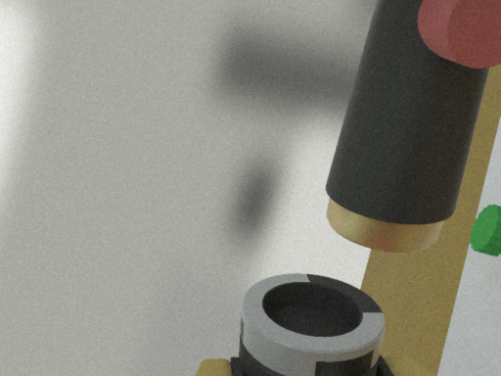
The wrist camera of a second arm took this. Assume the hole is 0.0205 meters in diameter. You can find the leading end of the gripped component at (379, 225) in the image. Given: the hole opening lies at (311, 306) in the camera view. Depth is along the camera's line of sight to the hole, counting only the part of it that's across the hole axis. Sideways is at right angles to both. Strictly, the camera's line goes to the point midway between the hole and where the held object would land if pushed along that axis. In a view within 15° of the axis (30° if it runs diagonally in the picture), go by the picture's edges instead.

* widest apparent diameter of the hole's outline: 98 px
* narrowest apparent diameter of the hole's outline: 51 px
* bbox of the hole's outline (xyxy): [263, 282, 361, 335]
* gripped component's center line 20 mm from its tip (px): (406, 122)
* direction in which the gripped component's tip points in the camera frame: [-0.02, 0.86, 0.51]
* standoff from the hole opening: 0.0205 m
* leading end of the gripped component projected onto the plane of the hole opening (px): (363, 315)
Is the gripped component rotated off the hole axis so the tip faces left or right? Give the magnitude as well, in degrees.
3 degrees left
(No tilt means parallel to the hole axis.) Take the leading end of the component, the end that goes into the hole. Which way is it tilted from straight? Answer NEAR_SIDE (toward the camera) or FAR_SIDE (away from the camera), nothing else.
FAR_SIDE
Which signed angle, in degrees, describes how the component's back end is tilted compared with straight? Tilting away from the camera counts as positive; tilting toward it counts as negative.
-5°
